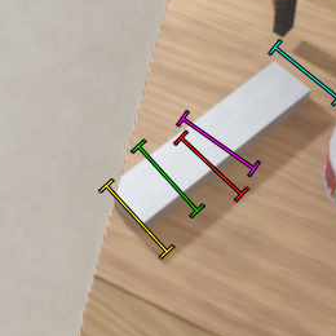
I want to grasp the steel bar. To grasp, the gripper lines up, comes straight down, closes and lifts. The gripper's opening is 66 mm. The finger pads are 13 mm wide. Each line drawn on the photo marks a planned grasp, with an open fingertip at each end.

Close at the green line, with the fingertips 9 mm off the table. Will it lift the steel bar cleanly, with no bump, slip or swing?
No
